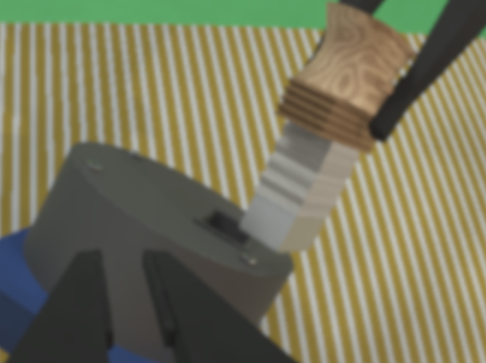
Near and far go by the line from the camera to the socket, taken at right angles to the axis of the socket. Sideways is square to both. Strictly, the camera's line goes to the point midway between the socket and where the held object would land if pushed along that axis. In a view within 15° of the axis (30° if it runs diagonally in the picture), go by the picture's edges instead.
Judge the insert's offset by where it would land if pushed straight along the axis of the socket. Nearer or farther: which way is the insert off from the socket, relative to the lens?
Nearer
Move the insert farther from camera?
Yes
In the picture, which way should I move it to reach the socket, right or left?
left
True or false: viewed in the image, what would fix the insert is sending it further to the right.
False
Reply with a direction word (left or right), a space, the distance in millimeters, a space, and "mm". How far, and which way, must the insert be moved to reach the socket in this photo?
left 16.6 mm
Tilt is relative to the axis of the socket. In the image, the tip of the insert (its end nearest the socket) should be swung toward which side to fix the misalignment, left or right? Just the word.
left
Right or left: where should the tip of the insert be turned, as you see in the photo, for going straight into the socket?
left
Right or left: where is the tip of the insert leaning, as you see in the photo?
right
